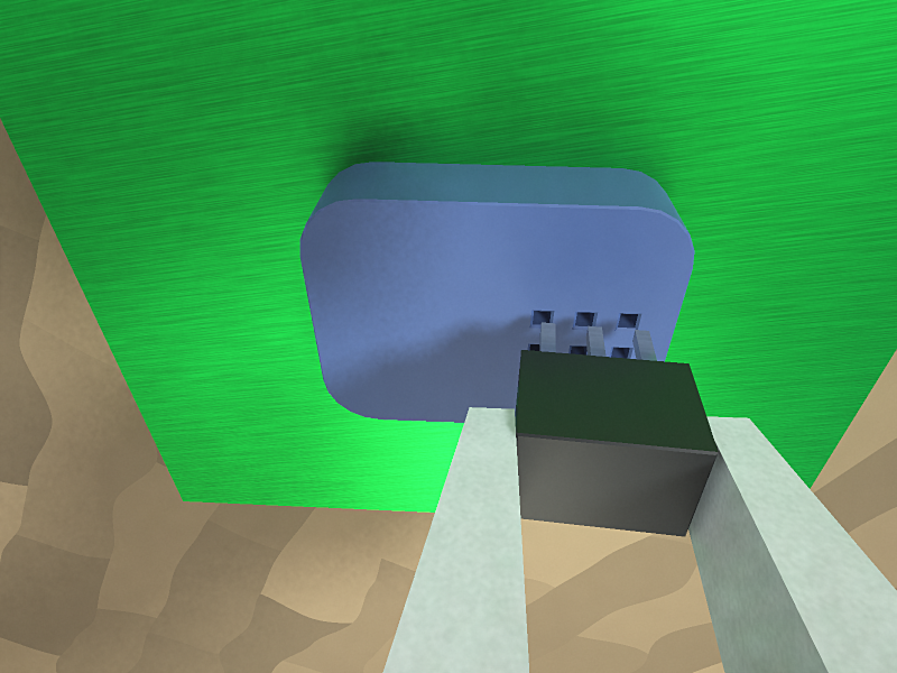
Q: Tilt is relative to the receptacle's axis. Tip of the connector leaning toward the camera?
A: No
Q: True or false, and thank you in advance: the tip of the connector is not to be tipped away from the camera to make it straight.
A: True
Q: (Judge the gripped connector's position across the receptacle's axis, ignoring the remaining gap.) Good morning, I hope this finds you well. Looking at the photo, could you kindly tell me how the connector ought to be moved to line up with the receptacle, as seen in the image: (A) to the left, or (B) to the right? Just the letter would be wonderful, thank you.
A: A
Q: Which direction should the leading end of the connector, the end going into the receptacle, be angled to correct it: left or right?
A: left
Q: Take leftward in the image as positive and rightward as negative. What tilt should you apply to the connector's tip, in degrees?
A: 3°
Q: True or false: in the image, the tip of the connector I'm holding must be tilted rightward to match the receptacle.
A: False
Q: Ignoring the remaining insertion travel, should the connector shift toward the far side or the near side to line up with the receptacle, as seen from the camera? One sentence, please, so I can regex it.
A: It should shift toward the far side.
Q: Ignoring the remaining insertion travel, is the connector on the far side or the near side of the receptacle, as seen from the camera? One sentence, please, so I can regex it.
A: It is on the near side.
